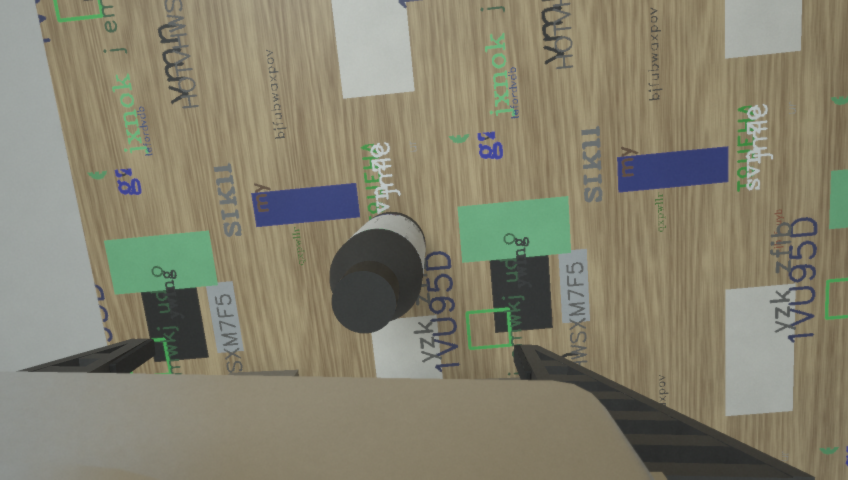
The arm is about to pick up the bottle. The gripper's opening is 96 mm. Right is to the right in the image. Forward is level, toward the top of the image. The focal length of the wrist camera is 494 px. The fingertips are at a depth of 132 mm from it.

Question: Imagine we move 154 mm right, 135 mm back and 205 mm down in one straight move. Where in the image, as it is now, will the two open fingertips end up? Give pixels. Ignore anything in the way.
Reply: (545, 421) and (680, 423)

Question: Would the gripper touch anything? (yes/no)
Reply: no

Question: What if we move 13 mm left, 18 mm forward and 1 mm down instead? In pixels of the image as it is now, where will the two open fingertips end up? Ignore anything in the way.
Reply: (103, 281) and (466, 286)

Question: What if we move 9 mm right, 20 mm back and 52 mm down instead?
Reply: (258, 345) and (513, 349)

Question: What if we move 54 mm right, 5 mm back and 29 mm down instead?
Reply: (369, 330) and (666, 335)

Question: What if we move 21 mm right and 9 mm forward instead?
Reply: (229, 313) and (593, 319)

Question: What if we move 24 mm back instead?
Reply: (163, 430) and (510, 436)

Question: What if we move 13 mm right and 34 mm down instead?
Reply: (249, 309) and (536, 313)
